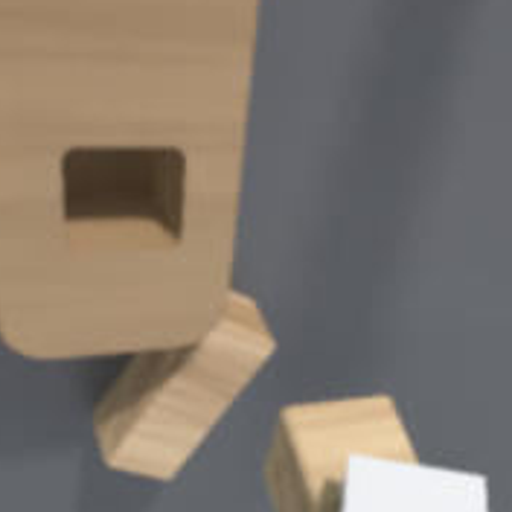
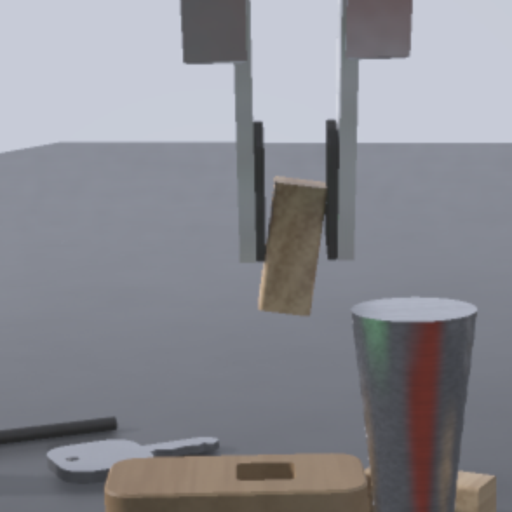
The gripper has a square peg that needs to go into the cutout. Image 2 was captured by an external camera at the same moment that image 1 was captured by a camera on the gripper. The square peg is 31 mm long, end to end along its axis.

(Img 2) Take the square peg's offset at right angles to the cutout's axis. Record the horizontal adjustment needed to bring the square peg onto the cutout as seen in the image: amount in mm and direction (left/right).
5.3 mm left
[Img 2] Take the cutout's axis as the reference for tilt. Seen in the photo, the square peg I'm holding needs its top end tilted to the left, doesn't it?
Yes
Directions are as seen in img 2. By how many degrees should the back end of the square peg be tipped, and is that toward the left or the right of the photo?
8.7°, toward the left.
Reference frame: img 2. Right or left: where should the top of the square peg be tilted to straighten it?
left
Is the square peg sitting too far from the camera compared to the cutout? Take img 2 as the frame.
Yes
